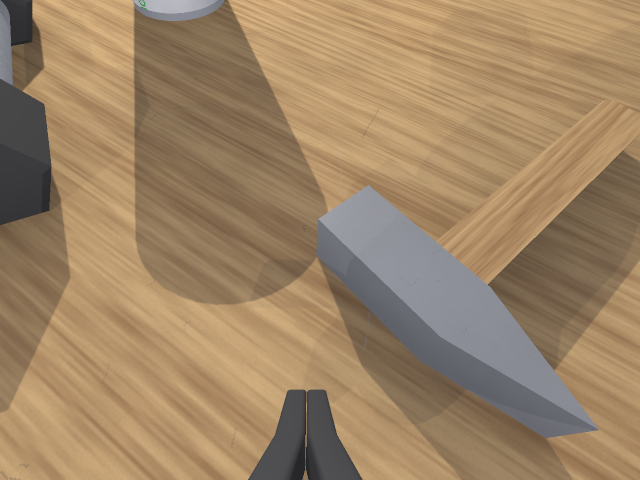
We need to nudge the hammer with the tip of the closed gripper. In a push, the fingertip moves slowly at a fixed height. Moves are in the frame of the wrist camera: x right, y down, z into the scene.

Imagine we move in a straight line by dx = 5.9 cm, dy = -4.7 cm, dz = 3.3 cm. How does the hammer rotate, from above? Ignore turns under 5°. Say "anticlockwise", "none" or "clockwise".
none

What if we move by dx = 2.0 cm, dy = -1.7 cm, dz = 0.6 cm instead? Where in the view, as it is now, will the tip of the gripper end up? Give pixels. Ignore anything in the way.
(367, 349)

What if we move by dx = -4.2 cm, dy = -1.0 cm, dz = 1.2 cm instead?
(186, 363)
